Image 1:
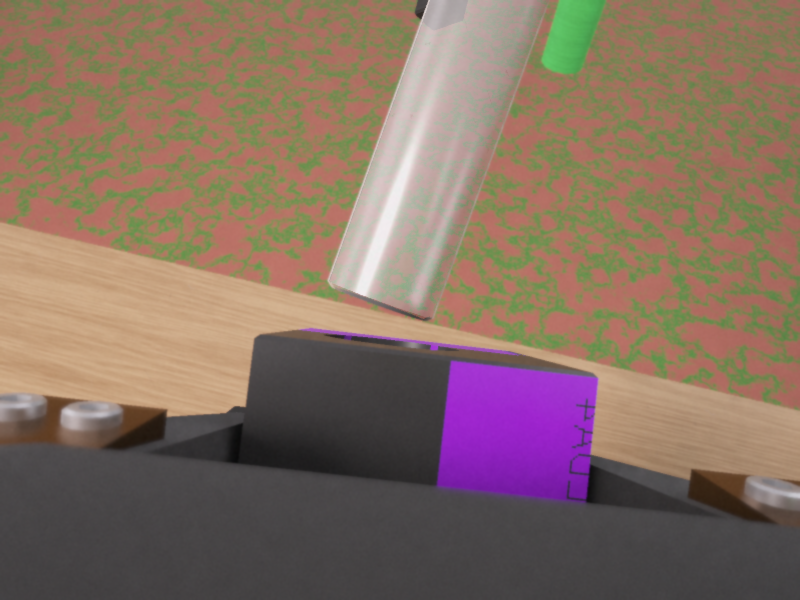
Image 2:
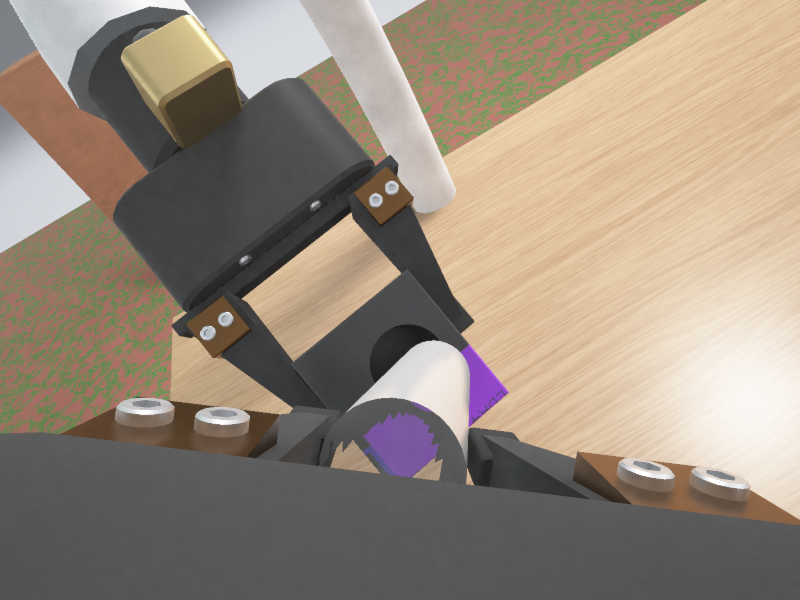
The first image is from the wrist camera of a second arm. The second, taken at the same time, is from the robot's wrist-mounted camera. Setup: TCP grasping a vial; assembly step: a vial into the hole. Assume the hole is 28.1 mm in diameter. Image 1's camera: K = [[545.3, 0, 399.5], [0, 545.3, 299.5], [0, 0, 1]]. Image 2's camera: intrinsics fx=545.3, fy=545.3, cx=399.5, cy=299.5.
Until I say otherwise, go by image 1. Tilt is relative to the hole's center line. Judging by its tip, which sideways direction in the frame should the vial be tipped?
Right
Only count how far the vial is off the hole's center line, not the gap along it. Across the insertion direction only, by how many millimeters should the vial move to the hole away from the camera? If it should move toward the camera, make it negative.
-8.5 mm
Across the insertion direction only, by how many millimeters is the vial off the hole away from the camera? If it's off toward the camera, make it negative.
+8.5 mm
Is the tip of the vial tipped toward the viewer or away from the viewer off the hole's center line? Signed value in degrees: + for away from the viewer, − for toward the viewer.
3.7
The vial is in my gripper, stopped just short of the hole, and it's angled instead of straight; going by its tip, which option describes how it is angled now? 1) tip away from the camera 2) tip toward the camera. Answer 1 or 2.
1
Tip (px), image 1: (379, 303)
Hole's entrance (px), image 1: (391, 342)
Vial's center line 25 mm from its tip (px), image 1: (417, 197)
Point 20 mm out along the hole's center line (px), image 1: (402, 246)
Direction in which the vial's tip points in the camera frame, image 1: [-0.34, 0.94, 0.02]
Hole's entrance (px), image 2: (408, 362)
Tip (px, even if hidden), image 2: (434, 375)
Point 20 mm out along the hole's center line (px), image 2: (414, 365)
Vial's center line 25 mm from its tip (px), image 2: (428, 389)
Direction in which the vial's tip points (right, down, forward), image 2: [0.13, -0.02, 0.99]
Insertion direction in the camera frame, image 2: [-0.08, 0.08, 0.99]
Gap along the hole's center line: 7.8 mm
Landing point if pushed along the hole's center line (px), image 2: (431, 374)
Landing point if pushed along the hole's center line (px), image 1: (375, 338)
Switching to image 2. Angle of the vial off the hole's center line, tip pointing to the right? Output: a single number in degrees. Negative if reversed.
12.5
